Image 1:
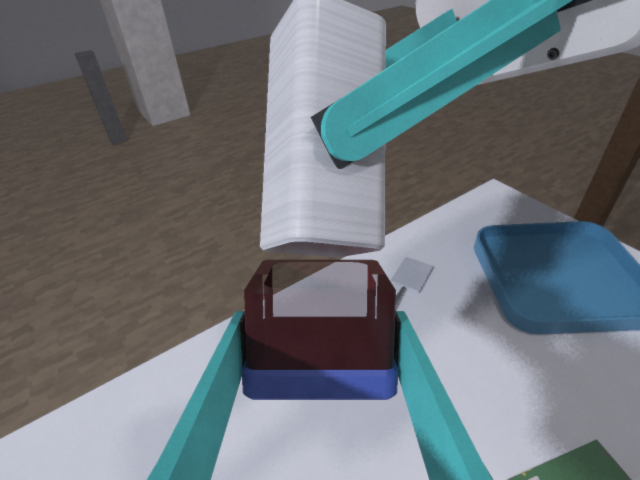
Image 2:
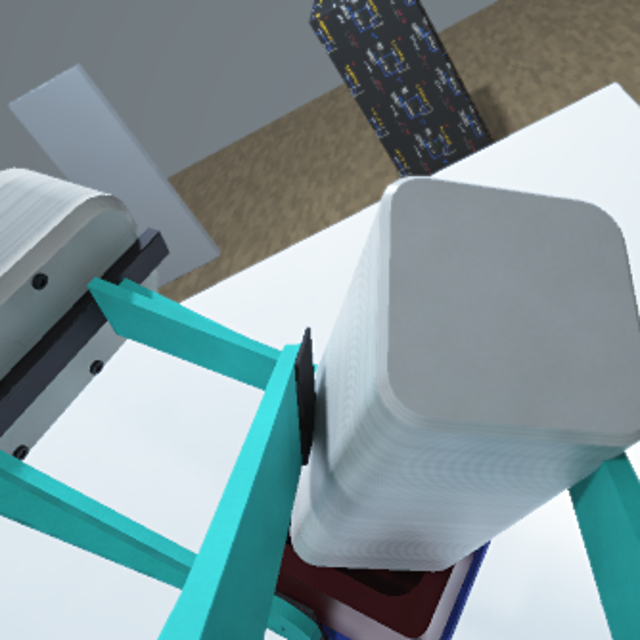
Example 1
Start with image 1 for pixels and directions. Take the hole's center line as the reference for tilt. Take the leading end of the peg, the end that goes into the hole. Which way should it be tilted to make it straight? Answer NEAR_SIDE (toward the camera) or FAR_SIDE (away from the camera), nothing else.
FAR_SIDE
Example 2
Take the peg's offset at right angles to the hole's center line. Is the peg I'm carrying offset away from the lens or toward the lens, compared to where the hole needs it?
It's offset away from the lens.
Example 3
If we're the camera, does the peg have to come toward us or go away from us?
toward us
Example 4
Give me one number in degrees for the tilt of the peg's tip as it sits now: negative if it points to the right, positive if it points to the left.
+2°
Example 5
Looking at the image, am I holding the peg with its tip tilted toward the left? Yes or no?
Yes
